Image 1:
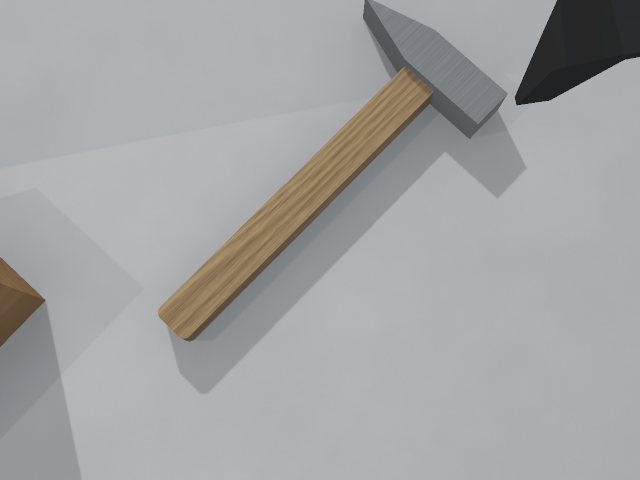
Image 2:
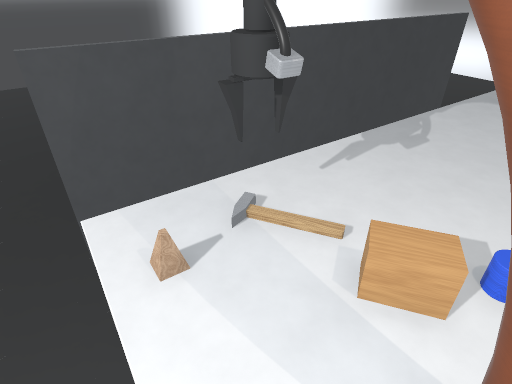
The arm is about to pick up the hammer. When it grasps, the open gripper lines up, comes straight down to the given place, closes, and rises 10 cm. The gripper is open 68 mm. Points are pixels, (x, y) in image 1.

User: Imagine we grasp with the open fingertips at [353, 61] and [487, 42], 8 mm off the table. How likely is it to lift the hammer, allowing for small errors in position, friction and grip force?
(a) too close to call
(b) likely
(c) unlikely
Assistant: b
